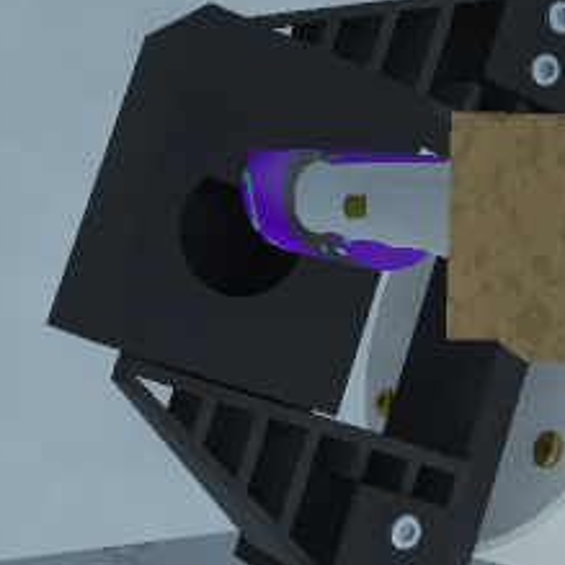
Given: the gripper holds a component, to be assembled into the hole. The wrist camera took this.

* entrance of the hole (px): [242, 231]
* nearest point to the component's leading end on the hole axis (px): [300, 232]
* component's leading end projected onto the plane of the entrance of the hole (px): [242, 190]

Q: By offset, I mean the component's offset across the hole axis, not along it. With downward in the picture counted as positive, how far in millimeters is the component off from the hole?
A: -4.9 mm

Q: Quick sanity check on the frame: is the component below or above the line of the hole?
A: Above
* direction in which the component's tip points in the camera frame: [-0.48, -0.08, 0.87]
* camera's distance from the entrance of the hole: 16.6 cm

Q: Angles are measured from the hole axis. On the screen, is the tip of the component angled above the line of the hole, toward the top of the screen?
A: Yes

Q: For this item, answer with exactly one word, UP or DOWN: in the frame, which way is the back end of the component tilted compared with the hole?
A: DOWN
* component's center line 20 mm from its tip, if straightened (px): [374, 181]
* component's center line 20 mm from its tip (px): [390, 197]

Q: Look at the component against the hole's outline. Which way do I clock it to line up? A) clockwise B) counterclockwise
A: A
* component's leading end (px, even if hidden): [299, 186]
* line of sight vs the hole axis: 18 degrees

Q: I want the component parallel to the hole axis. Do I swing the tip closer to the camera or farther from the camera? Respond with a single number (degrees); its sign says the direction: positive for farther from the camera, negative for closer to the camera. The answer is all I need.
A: +5
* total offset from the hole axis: 0.49 cm
